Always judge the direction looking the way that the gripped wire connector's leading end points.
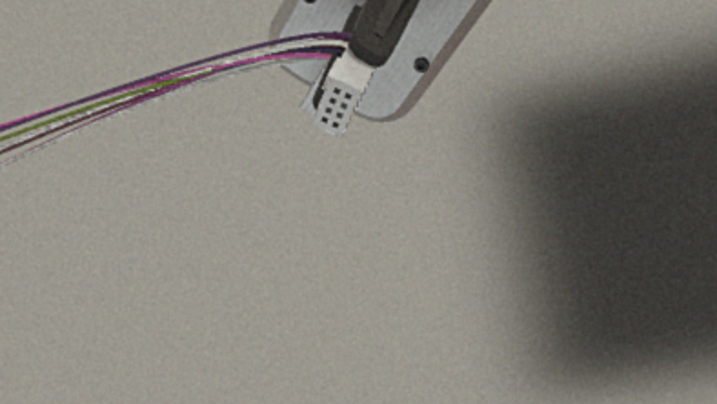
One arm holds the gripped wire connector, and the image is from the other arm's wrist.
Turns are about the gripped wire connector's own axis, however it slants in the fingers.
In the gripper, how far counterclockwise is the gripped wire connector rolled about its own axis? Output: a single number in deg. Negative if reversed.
-9
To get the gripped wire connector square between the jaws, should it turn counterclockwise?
yes
